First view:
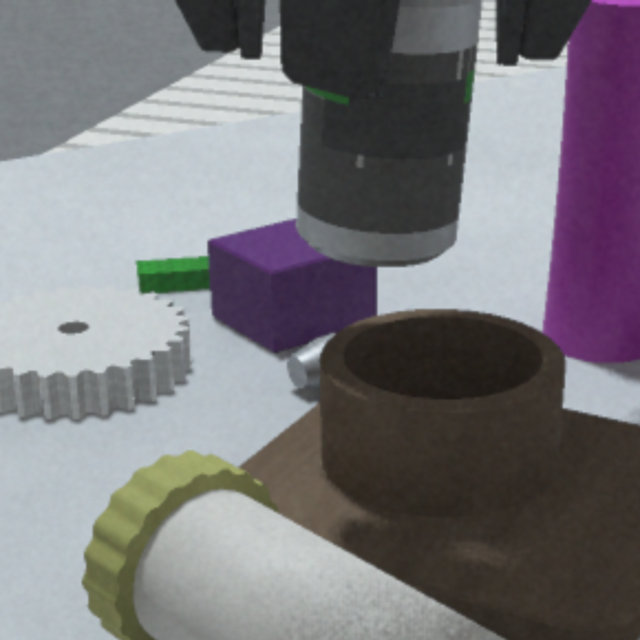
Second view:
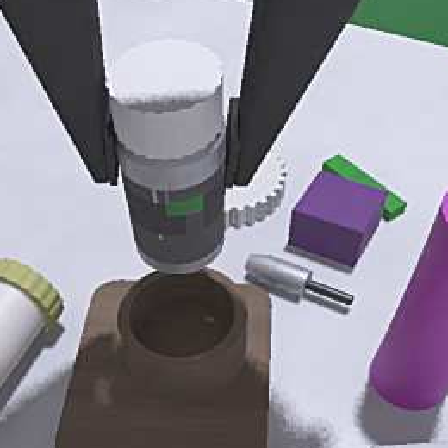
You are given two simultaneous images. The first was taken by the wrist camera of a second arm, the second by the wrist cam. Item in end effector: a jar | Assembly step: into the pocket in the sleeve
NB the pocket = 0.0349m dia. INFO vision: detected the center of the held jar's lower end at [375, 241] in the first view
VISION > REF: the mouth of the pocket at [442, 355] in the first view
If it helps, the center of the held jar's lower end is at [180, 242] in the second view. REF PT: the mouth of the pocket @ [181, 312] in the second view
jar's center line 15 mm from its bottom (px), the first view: [382, 155]
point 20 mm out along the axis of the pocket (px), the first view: [445, 245]
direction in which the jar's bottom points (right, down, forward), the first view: [-0.08, 0.85, 0.52]
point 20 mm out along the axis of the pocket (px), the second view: [176, 271]
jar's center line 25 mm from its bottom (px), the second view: [174, 180]
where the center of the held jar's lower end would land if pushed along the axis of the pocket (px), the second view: [184, 282]
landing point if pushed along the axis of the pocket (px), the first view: [375, 342]
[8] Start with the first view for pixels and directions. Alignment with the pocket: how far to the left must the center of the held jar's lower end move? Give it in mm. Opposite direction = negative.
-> -11.8
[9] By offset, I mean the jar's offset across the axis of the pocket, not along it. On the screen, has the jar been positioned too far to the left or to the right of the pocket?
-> It has been positioned too far to the left.
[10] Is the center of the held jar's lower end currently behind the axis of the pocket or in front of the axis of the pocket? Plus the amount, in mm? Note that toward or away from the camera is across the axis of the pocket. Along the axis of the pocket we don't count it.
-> 5.3 mm behind
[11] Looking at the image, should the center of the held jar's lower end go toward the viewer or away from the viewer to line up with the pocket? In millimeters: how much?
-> 5.3 mm toward
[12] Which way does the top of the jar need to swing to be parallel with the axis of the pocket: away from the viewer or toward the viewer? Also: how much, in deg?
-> 0 deg
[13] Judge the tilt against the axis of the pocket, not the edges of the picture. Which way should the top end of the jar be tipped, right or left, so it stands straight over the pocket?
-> It should be tipped left.
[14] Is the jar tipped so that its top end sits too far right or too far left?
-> right
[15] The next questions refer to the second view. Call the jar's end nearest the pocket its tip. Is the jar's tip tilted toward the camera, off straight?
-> No.
